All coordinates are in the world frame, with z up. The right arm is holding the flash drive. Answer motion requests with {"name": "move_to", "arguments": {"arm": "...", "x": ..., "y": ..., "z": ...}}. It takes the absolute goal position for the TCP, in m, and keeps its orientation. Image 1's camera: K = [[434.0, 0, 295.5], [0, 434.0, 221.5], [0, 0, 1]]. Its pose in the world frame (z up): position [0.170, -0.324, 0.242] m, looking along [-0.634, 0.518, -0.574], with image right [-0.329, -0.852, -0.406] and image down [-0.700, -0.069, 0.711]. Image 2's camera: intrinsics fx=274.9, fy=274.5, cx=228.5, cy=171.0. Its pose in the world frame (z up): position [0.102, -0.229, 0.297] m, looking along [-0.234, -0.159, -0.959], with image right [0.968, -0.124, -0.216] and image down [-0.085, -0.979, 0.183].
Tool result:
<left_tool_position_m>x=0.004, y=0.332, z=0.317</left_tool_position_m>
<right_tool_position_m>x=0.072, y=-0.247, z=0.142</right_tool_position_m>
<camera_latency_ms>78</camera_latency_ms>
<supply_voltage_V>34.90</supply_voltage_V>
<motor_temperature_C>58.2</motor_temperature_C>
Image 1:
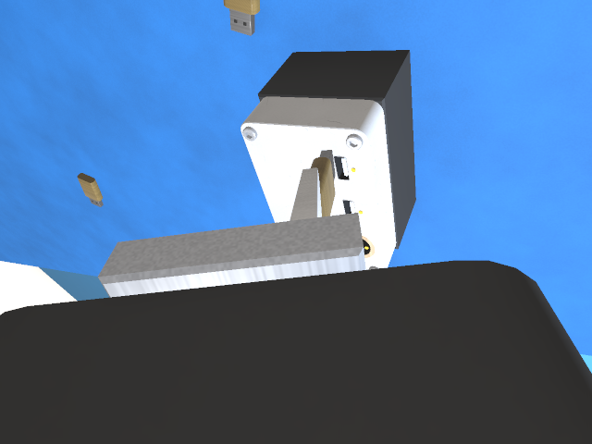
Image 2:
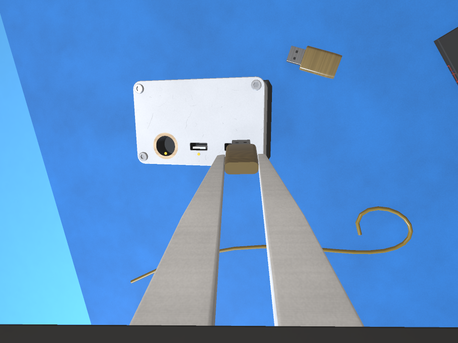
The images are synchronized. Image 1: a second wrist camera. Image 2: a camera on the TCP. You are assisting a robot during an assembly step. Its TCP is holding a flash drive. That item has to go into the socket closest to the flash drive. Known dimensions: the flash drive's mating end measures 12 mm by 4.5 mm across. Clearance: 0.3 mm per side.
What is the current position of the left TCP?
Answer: x=0.004, y=0.332, z=0.317
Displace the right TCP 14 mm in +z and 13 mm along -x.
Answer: {"name": "move_to", "arguments": {"arm": "right", "x": 0.059, "y": -0.247, "z": 0.156}}
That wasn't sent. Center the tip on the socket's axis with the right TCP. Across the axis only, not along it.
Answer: {"name": "move_to", "arguments": {"arm": "right", "x": 0.066, "y": -0.250, "z": 0.142}}
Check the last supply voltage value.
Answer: 34.90 V
